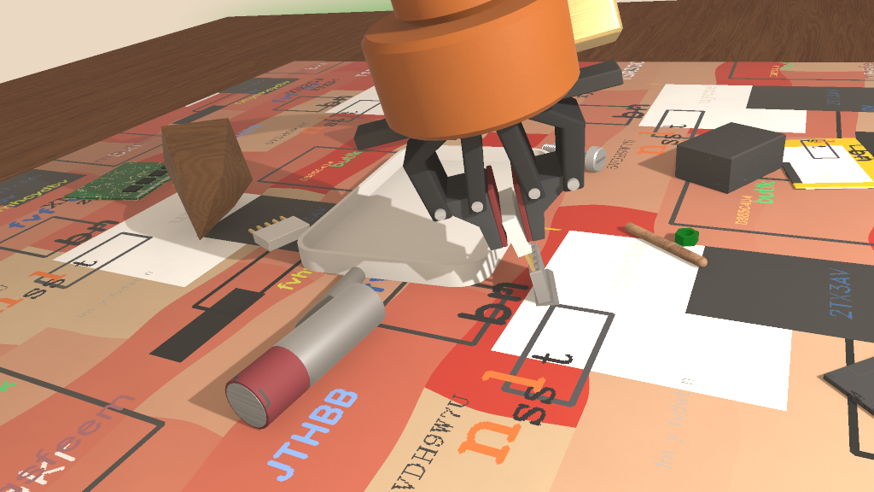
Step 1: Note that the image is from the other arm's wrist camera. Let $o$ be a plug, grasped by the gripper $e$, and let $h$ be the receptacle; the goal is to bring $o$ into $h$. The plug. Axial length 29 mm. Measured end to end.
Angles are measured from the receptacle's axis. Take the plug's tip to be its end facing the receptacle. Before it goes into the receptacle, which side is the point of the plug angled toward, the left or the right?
It's angled toward the right.
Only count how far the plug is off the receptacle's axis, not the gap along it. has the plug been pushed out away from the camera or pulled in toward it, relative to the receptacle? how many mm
pulled in toward the camera, 1.4 mm
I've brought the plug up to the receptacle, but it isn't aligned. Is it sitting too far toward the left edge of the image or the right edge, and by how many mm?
The left edge, 0.7 mm
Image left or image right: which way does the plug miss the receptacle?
Image left
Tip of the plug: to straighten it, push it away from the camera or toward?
Toward
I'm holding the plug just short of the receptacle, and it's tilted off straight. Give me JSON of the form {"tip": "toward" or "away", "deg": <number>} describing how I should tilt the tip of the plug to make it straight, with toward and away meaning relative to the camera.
{"tip": "toward", "deg": 4.9}
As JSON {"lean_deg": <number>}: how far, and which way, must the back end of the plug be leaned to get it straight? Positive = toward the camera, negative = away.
{"lean_deg": -4.9}
